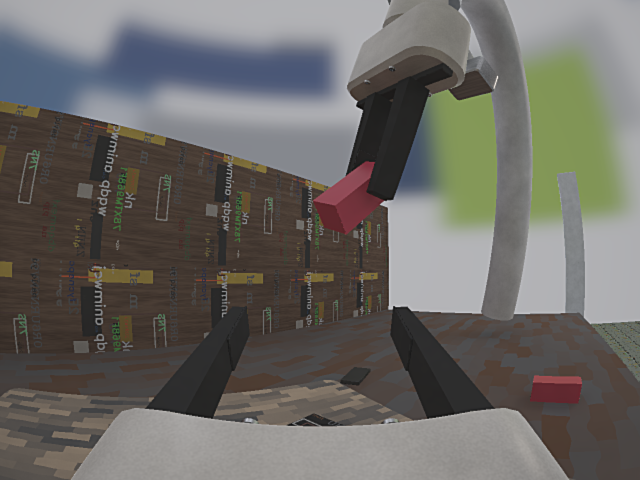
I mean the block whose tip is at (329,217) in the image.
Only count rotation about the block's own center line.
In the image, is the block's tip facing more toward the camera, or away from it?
Toward

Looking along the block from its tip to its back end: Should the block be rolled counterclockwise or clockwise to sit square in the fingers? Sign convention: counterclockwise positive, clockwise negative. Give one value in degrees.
14
